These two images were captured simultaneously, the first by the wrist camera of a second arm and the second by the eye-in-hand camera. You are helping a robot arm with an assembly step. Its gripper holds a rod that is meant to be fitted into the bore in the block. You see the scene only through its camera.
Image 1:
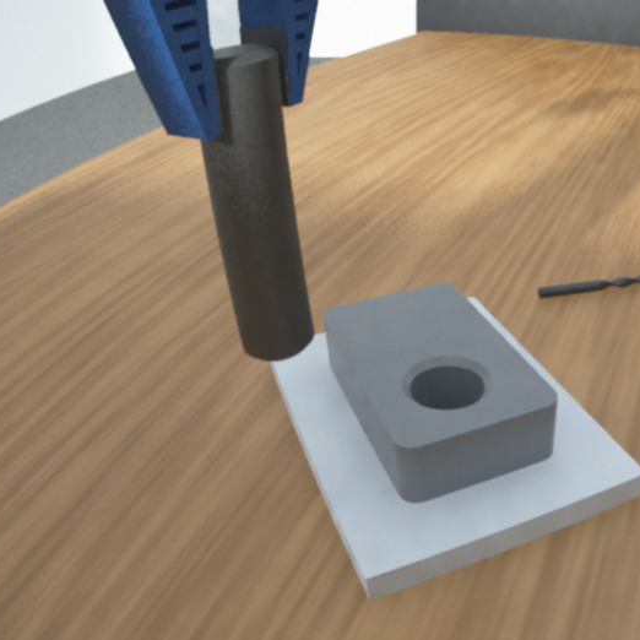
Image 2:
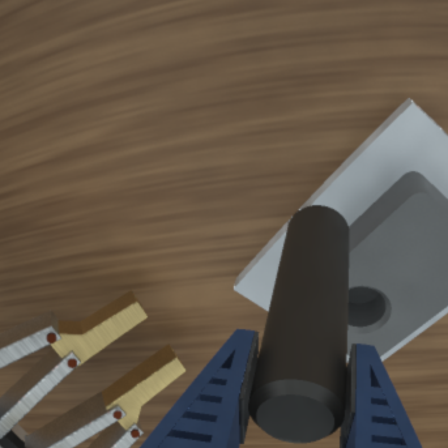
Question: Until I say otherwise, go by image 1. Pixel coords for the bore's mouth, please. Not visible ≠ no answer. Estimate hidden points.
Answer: (447, 381)

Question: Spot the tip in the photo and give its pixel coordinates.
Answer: (279, 344)

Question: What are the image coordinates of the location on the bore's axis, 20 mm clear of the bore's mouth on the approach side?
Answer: (445, 316)

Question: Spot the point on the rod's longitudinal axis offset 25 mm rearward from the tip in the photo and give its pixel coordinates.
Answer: (262, 260)

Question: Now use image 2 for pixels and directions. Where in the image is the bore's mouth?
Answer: (360, 310)

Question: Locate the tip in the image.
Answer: (318, 229)

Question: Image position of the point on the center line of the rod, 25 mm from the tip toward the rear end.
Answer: (313, 273)

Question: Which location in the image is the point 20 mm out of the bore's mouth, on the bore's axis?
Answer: (363, 345)

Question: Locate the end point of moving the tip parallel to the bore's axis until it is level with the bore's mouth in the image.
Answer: (319, 214)

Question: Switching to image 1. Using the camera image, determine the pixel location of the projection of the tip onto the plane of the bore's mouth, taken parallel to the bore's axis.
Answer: (285, 376)

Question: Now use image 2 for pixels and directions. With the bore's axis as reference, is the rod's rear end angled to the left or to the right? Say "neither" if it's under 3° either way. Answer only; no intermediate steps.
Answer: neither

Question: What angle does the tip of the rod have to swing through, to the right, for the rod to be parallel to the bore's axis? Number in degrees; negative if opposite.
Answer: -2.2

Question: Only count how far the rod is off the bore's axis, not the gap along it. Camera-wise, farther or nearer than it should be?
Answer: Nearer
